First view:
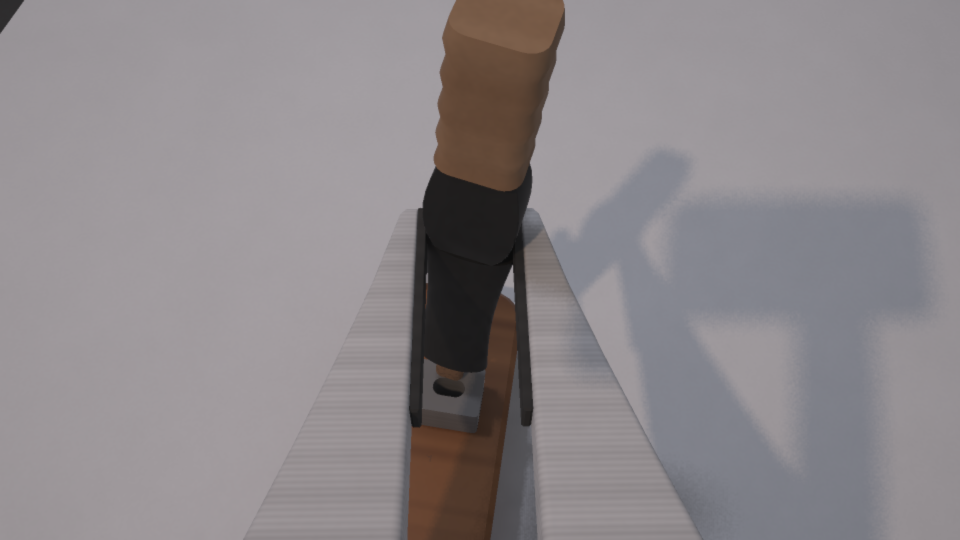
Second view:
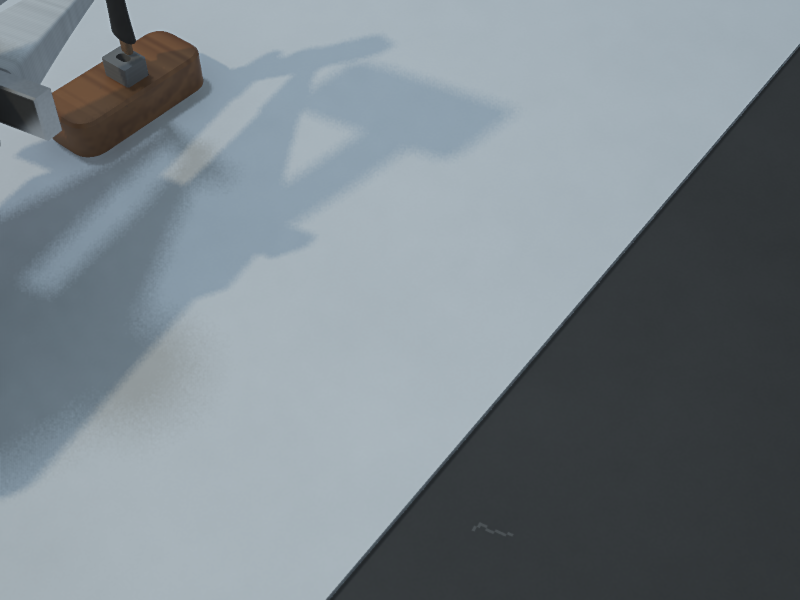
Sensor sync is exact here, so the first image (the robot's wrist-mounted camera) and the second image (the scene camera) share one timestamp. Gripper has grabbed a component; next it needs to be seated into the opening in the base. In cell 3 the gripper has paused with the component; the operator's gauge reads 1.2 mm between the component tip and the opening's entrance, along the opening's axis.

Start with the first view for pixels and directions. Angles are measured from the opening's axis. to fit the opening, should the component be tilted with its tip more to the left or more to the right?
right

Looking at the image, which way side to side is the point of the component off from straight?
Left

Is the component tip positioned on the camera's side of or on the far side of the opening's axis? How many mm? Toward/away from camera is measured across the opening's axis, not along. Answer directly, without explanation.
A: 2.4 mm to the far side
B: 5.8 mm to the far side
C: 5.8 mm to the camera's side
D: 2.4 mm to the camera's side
A

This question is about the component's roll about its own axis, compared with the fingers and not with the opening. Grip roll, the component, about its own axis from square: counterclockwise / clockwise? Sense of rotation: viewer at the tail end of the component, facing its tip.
Clockwise

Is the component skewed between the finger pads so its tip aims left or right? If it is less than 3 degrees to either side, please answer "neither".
Left

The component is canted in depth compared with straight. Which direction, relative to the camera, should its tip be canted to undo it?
Toward the camera
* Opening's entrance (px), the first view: (448, 387)
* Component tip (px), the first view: (449, 371)
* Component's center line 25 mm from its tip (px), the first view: (460, 304)
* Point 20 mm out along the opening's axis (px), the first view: (450, 329)
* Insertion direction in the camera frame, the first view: [-0.05, 0.56, 0.82]
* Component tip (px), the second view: (127, 51)
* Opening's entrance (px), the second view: (123, 57)
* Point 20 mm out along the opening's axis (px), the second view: (111, 5)
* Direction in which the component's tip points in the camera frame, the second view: [0.00, 0.60, 0.80]
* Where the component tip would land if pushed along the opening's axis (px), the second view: (128, 53)
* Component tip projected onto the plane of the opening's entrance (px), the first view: (449, 374)

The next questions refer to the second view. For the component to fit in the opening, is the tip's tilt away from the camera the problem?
Yes

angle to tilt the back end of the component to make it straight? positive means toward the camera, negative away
-4.6°
